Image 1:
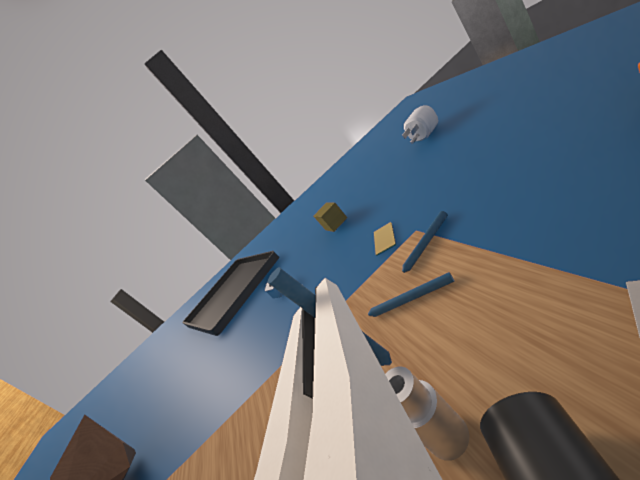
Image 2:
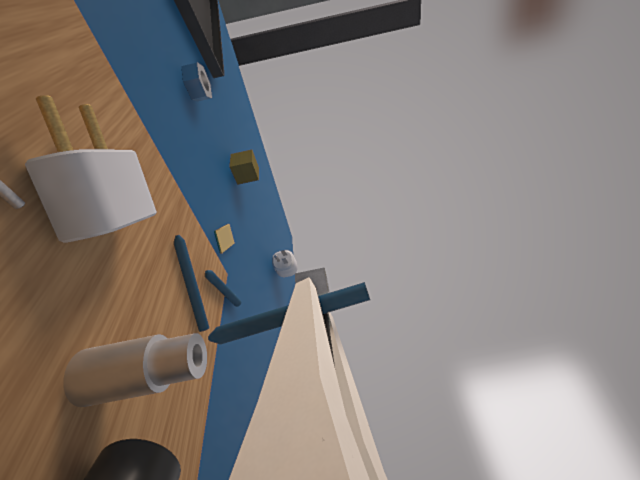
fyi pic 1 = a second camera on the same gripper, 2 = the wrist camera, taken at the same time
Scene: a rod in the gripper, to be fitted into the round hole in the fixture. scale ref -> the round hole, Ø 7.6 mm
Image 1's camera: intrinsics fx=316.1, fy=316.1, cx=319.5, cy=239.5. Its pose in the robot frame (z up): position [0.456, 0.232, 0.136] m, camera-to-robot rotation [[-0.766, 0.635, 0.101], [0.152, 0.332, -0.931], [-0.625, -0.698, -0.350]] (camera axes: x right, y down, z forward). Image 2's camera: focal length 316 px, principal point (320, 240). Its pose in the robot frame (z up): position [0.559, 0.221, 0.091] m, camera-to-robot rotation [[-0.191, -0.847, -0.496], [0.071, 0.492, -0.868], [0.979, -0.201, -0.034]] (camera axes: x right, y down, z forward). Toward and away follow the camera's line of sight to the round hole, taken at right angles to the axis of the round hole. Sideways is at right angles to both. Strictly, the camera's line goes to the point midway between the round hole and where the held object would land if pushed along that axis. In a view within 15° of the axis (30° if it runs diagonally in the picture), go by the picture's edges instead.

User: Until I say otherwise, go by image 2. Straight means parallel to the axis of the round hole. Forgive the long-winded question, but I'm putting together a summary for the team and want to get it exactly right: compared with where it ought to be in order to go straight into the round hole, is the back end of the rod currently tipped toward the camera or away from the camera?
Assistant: Toward
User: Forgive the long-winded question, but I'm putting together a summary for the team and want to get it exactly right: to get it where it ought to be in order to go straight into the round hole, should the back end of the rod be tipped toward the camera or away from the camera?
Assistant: Away
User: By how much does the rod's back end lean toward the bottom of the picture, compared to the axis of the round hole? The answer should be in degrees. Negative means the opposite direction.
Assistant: -5
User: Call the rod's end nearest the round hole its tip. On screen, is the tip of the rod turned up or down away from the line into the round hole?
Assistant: down
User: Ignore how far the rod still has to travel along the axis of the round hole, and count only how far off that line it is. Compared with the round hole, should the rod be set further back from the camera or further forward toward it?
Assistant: Further forward
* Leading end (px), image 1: (389, 362)
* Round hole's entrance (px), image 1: (395, 384)
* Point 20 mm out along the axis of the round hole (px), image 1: (365, 353)
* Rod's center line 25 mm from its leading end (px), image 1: (346, 330)
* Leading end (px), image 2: (209, 338)
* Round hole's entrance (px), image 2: (197, 355)
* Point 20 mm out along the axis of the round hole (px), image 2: (255, 344)
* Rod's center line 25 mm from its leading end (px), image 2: (273, 319)
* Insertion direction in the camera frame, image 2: [-0.98, 0.20, 0.03]
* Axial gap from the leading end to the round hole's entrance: 1 mm
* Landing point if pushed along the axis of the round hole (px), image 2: (206, 339)
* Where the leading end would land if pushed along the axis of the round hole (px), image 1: (391, 364)
